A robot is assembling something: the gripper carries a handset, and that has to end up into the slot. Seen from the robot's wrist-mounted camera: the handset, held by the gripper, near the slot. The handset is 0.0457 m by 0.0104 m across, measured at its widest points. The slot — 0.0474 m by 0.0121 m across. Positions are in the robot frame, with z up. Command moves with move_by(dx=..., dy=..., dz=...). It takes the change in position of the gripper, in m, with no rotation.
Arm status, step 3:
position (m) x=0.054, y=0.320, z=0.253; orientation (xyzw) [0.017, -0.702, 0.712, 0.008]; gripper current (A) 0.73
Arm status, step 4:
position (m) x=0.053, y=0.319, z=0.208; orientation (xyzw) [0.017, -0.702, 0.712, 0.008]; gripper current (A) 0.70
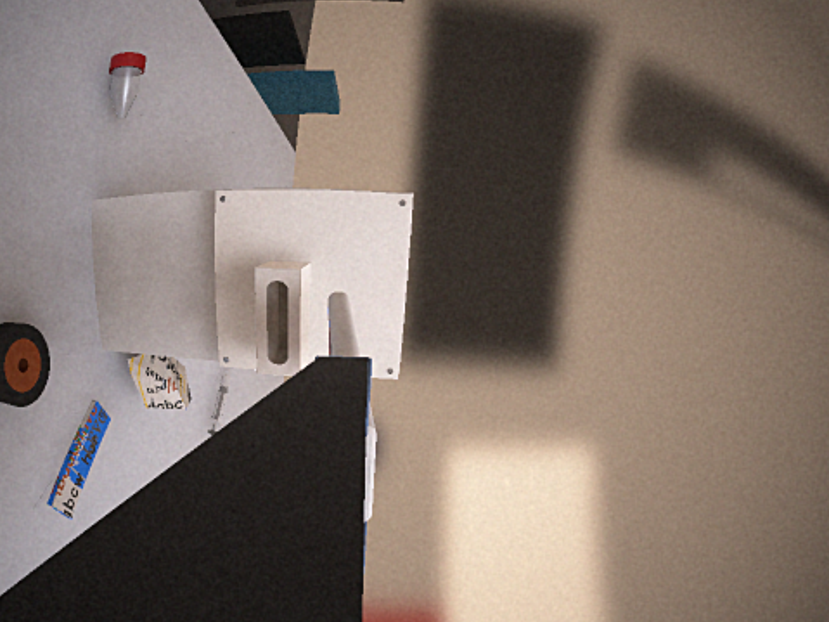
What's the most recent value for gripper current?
0.70 A
